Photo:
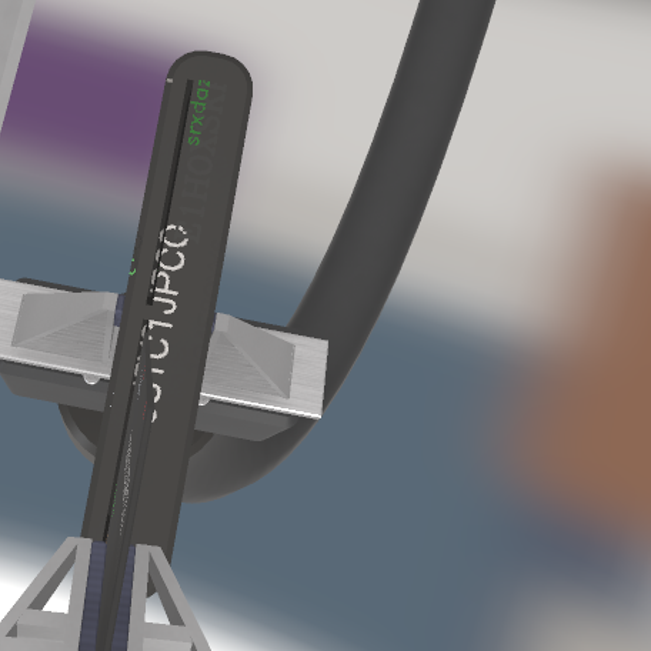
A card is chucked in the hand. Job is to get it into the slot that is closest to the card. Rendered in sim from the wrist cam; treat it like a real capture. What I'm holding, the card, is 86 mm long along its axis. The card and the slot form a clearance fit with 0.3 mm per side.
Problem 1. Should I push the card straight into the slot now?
Yes. It's lined up and straight, so guide it straight in.

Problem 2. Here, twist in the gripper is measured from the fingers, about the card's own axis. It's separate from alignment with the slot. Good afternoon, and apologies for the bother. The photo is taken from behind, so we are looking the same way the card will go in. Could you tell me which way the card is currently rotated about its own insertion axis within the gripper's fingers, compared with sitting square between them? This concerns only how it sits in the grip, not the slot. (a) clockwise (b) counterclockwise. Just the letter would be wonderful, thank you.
a

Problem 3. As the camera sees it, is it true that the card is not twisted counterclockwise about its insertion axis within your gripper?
Yes
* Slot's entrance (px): [124, 438]
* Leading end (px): [122, 465]
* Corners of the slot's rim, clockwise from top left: [142, 322], [149, 323], [106, 557], [99, 556]
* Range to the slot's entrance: 21.9 cm
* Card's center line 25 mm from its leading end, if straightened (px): [118, 500]
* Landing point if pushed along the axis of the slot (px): [125, 438]
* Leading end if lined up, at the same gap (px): [121, 465]
